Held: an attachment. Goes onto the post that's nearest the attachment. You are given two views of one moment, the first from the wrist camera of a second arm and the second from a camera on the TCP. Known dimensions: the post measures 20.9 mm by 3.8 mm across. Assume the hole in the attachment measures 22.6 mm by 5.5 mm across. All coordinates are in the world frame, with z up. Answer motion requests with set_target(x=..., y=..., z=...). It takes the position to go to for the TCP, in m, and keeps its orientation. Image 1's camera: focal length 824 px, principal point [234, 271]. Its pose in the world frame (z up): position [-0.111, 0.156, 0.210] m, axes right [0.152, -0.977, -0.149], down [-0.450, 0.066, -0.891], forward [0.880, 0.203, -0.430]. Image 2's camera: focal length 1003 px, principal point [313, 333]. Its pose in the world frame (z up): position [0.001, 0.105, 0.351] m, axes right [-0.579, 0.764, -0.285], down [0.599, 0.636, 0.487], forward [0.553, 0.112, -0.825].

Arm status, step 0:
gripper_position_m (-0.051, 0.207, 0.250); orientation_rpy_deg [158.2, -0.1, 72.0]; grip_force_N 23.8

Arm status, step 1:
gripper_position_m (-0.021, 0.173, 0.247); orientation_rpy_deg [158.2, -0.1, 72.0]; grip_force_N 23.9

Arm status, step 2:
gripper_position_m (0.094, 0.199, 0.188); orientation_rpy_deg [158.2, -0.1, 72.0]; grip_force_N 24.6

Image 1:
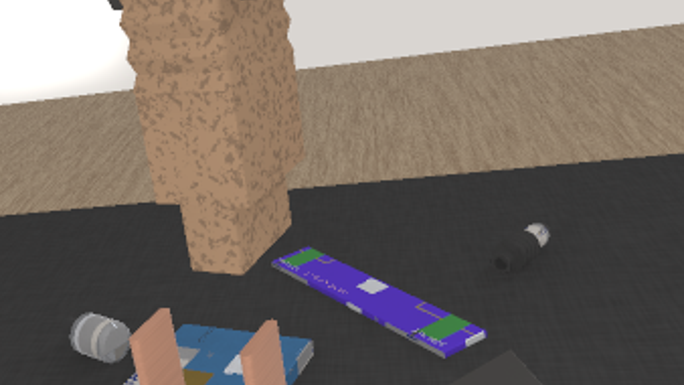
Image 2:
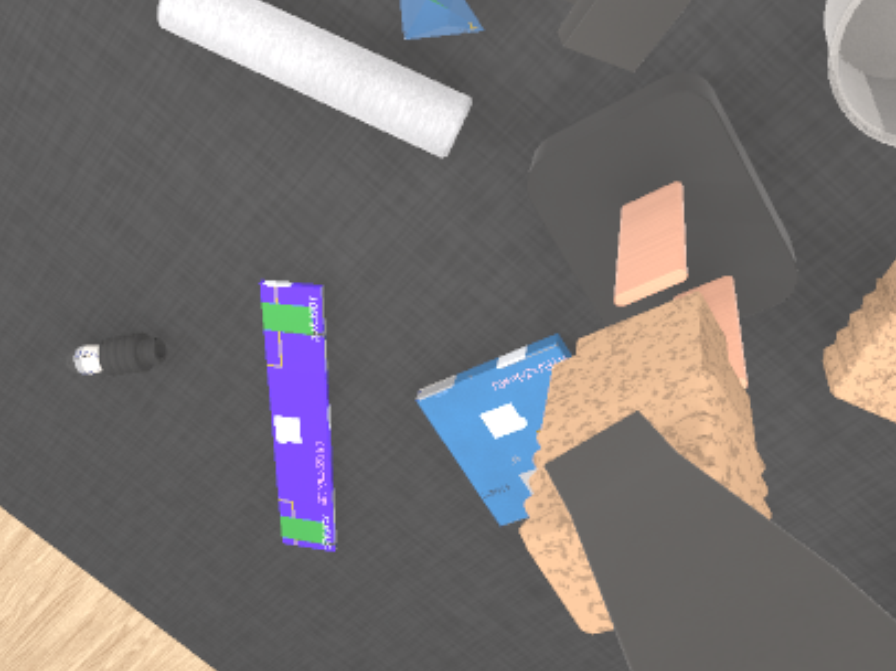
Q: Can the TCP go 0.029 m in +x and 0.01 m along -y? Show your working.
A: Now at (0.094, 0.199, 0.188)
Move by (0.029, -0.010, 0.000)
x: 0.094 + 0.029 = 0.123
y: 0.199 - 0.010 = 0.189
z: 0.188 + 0.000 = 0.188
Answer: set_target(x=0.123, y=0.189, z=0.188)
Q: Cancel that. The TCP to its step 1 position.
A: set_target(x=-0.021, y=0.173, z=0.247)
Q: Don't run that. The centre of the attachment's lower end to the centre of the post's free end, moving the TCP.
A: set_target(x=0.094, y=0.199, z=0.159)
